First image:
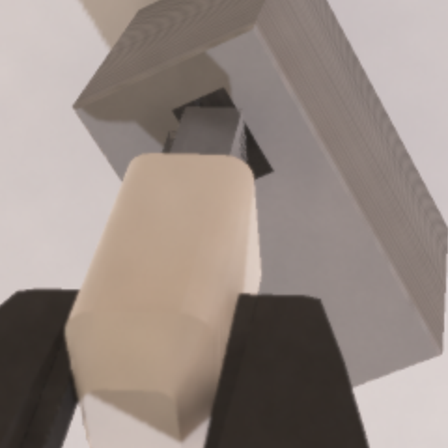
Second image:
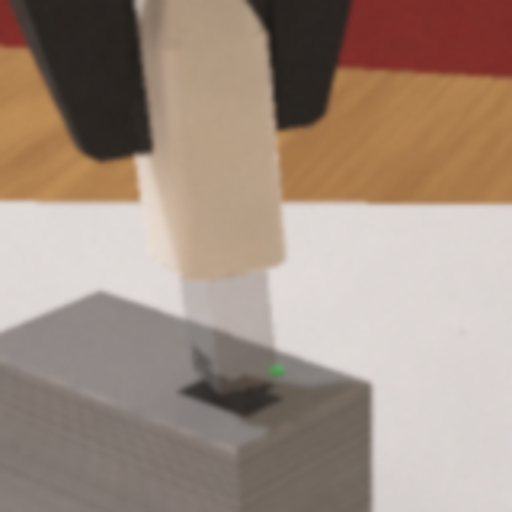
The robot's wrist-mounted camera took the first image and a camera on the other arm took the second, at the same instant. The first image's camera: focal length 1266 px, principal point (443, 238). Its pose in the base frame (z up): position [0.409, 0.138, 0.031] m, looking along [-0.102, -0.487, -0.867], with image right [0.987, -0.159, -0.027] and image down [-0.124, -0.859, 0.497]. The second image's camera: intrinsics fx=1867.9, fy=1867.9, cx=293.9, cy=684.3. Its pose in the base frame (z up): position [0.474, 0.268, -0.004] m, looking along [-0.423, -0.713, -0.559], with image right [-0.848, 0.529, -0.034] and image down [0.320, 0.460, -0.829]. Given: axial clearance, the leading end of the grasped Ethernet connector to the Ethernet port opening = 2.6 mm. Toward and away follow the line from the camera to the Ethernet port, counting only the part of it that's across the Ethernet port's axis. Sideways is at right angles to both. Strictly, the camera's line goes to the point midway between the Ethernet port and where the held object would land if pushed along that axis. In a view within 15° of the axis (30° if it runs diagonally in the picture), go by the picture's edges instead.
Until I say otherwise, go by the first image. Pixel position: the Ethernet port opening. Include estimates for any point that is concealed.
(223, 141)
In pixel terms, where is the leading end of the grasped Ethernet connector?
(218, 148)
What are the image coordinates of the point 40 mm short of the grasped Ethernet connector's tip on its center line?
(151, 379)
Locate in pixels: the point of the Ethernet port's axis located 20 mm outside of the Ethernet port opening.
(190, 222)
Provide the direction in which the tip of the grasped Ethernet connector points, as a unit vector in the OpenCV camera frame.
[0.01, -0.59, 0.81]
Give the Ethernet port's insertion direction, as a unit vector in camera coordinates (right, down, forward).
[0.03, -0.50, 0.87]
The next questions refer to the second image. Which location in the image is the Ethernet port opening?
(229, 395)
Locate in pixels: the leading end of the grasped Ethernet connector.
(229, 377)
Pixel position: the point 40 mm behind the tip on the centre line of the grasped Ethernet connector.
(193, 45)
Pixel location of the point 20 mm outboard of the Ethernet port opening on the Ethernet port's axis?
(220, 242)
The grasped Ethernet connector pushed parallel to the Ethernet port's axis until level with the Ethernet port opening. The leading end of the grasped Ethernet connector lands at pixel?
(231, 395)
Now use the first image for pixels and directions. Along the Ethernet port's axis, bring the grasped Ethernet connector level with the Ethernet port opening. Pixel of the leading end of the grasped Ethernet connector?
(222, 139)
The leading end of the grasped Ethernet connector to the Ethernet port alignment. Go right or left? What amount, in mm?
0 mm
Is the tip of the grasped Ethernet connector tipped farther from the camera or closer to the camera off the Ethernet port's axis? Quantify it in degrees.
closer, 5.5°
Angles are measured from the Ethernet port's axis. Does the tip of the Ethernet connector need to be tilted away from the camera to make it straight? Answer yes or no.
yes
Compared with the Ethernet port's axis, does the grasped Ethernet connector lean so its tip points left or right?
left
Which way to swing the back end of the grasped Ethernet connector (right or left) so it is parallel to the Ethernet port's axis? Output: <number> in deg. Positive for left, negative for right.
3.4
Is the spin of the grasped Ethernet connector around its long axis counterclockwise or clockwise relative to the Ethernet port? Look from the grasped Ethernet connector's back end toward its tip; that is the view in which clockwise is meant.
clockwise
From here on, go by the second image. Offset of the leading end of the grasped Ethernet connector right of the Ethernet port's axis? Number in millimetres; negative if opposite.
0
